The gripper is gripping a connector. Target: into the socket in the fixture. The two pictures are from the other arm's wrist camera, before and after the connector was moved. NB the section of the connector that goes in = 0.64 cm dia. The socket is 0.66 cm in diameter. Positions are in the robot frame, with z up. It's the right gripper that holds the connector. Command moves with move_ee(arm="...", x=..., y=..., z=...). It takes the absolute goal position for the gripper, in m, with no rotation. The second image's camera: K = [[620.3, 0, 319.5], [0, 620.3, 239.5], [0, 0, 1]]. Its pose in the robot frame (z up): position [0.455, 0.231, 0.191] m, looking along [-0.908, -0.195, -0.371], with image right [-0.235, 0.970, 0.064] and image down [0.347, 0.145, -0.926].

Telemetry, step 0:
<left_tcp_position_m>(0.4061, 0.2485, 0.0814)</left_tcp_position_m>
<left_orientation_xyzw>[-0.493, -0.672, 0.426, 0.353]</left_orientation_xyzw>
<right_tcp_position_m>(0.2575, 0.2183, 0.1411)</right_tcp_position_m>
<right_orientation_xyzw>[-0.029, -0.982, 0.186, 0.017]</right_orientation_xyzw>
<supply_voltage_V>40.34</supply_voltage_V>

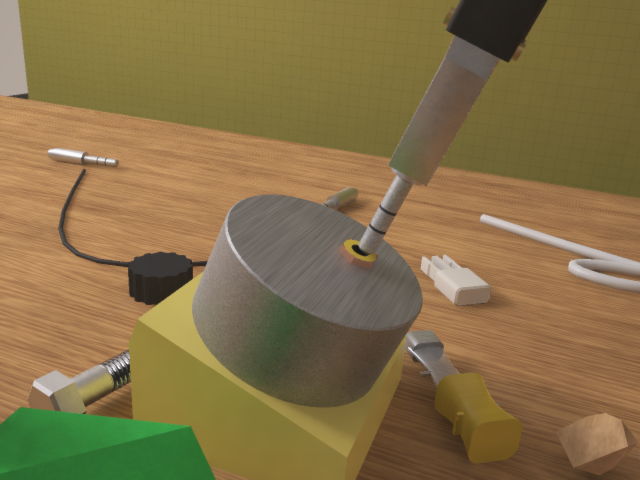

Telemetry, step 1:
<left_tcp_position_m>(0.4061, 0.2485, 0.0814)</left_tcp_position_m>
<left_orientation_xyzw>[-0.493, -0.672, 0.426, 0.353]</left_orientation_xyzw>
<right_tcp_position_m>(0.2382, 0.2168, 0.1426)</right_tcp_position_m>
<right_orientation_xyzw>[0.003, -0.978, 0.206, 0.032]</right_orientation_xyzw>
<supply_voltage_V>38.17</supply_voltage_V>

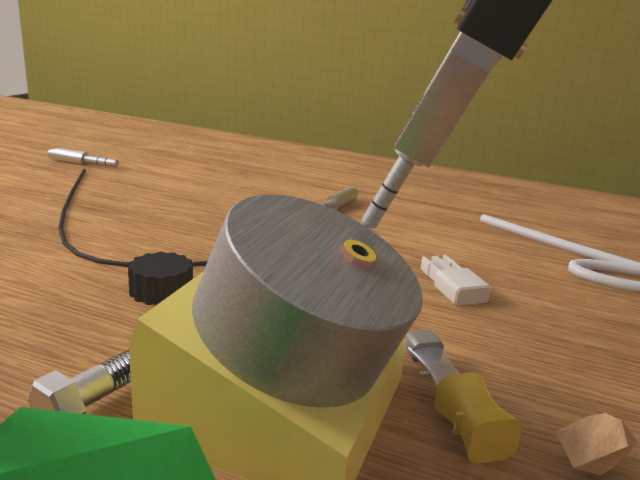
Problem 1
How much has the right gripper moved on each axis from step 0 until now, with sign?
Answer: (-0.0193, -0.0015, 0.0015)
